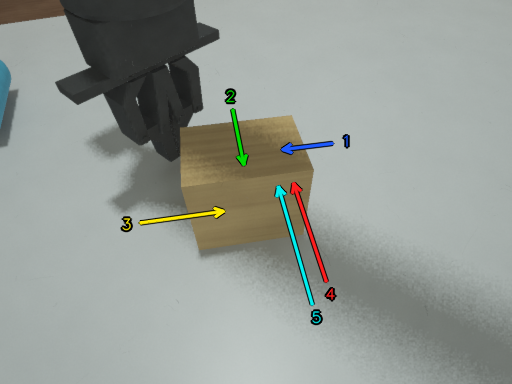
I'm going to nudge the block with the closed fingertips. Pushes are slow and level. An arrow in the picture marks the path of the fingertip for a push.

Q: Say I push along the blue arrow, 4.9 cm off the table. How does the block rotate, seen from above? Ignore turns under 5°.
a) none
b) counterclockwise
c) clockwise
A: a
